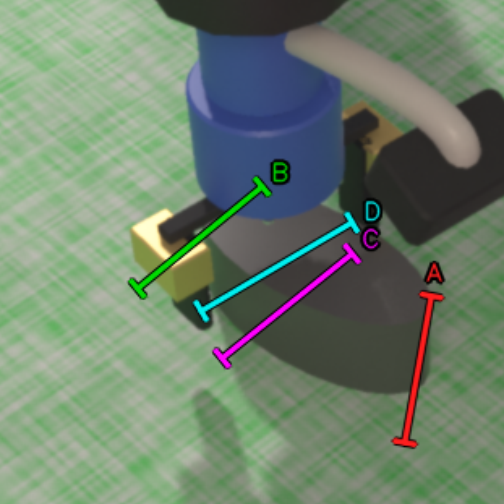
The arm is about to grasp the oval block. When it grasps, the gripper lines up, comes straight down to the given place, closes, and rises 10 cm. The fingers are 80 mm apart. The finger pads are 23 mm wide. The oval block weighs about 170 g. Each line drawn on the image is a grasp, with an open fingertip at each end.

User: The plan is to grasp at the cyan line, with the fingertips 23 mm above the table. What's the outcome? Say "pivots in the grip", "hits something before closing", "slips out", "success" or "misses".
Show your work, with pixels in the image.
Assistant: Open fingertips: (201, 311) and (352, 222)
Way in: clear.
The fingers overlap it by 20 mm from their tips.
Width at the pads: 50 mm
Once gripped, the pads press on it about 10° from head-on.
Weight: about 170 g
Center of mass: (315, 289), 20 mm horizontally from the middle of where it's gripped
The pads can hold that.
Answer: success
